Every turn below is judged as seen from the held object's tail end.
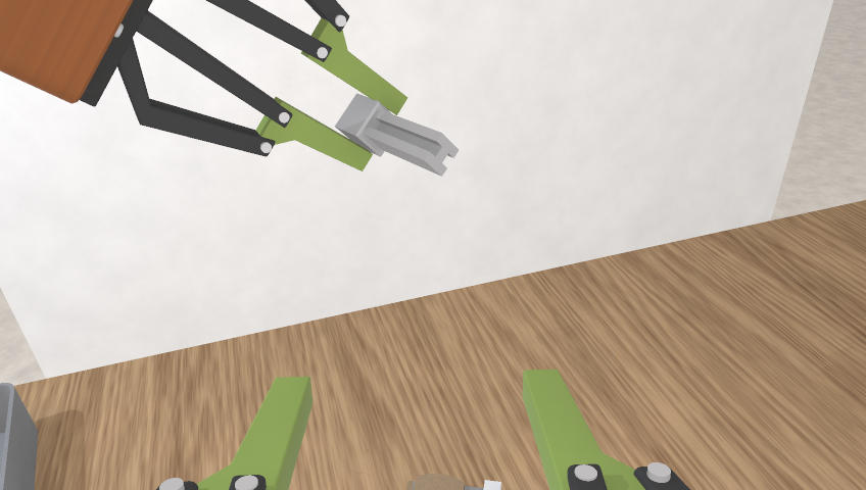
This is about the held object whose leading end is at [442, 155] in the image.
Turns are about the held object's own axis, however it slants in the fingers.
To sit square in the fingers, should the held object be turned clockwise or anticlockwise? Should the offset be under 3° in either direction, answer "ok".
Clockwise

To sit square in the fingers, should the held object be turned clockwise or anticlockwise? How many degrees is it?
Clockwise, 8°
